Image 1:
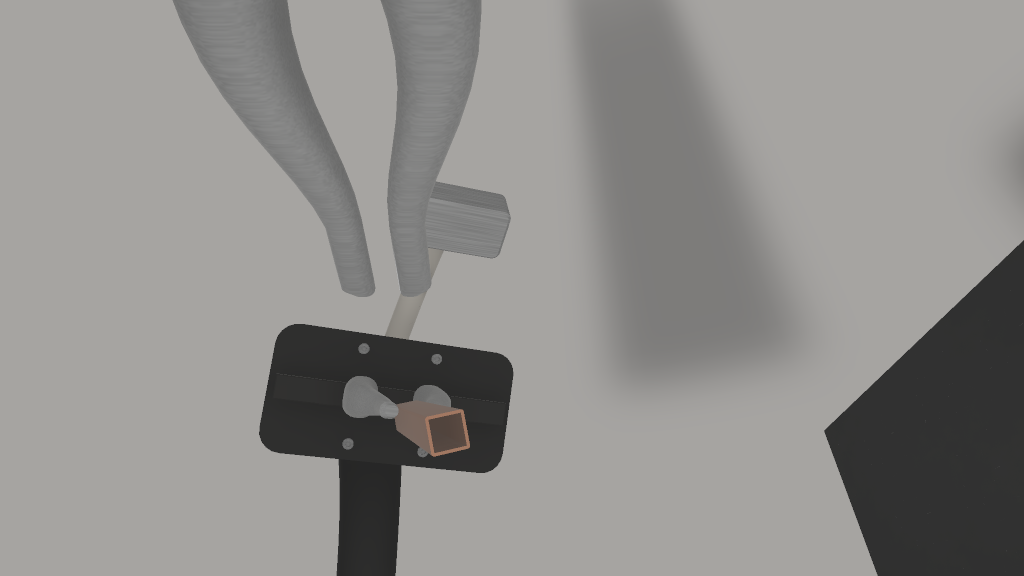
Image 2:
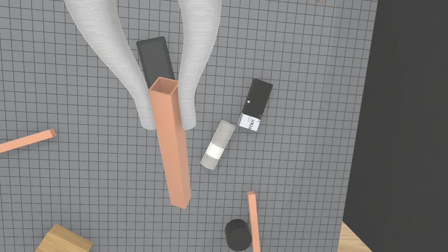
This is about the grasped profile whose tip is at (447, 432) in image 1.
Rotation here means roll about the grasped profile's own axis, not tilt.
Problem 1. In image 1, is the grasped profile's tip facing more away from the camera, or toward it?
Toward
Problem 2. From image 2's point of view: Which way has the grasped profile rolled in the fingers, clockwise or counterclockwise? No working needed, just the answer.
Clockwise
